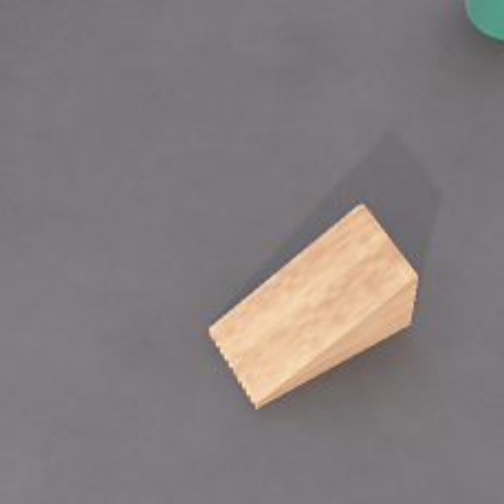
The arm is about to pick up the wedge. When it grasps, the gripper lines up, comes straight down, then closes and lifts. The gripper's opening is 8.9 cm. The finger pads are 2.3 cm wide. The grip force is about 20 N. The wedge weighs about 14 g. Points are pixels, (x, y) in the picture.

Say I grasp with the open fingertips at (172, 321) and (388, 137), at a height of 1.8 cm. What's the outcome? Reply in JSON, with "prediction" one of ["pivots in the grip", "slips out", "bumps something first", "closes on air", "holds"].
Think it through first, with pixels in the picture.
Way in: clear.
The fingers overlap it by 0.3 cm from their tips.
They meet a corner or a slope.
That's too steep for friction to hold.
Answer: {"prediction": "slips out"}
